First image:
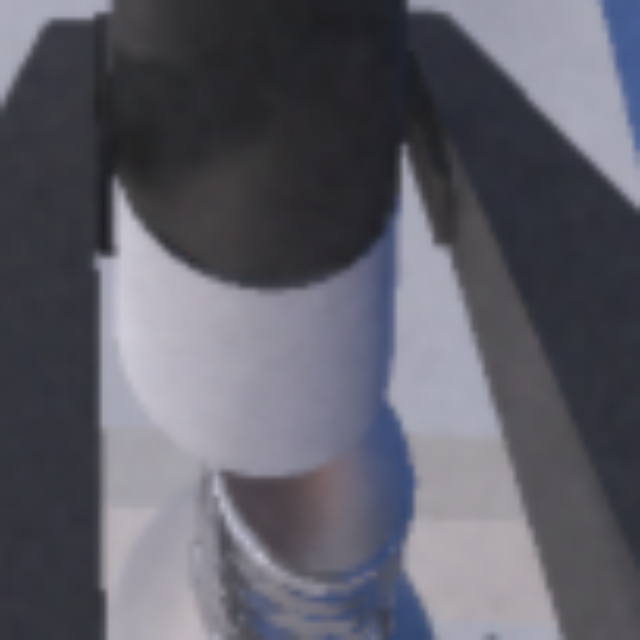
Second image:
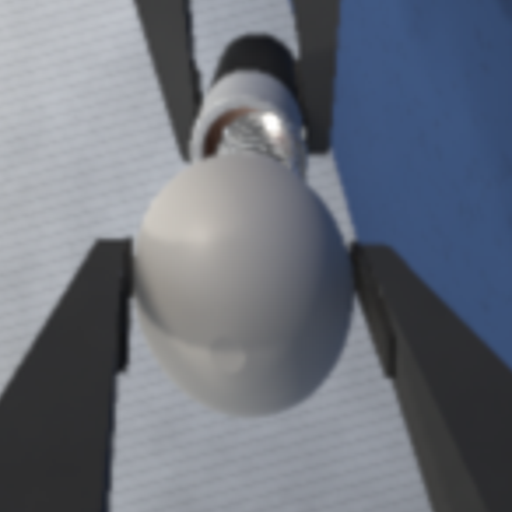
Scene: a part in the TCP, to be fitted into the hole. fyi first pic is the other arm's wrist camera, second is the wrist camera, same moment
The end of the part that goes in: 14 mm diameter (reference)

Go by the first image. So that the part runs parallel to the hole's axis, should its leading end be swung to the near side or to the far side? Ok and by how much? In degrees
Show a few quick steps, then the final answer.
Leading end at (311, 451)
10 mm back along its center line: (296, 541)
If it were straight, that would be at (308, 560)
The difference has a component of 16.1 px to the far side
At about 17.11 px/mm, that's 16.1 / 17.11 = 0.9 mm
Its tail end leans asin(0.9 / 10) = 5° that way, so its leading end points to the near side
=> Far side, 5°
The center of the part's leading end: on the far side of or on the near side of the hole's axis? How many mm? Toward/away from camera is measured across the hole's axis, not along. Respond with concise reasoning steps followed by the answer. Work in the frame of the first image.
The first image: leading end at (311, 451), hole at (253, 325)
The second image: leading end at (263, 154), hole at (246, 154)
Let g be the gap along the axis, d the offset away from the first image's camera, and s the offset to the right in the first image
s ≈ 3.9 mm
In the first image it looks 6.2 mm out along the axis: 0.6 g - 0.8 d + 0.02 s = 6.2
In the second image it looks -0.6 mm out along the axis: 0.34 g + 0.84 d - 0.42 s = -0.6
Solving: g = 7.7 mm, d = -1.9 mm
=> Near side, 1.9 mm
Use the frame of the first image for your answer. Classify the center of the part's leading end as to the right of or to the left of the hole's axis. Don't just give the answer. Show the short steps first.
Leading end at (311, 451), hole at (253, 325)
Gap along the axis ≈ 7.7 mm
Pushed straight in, it lands at (313, 363)
Its miss has a component of 61.0 px right
Scale that way ≈ 15.47 px/mm
Offset = 61.0 / 15.47 = 3.9 mm
=> Right
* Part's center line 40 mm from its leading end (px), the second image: (231, 333)
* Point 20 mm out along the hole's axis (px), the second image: (237, 207)
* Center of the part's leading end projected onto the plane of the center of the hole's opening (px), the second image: (265, 136)
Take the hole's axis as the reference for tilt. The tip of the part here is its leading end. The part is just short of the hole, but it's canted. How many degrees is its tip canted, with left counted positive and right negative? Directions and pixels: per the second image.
-2°
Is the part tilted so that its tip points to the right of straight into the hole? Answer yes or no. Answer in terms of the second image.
yes
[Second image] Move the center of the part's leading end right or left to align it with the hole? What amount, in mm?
Left, 2.8 mm
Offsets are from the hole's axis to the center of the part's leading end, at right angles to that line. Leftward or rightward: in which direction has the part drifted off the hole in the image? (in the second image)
Rightward
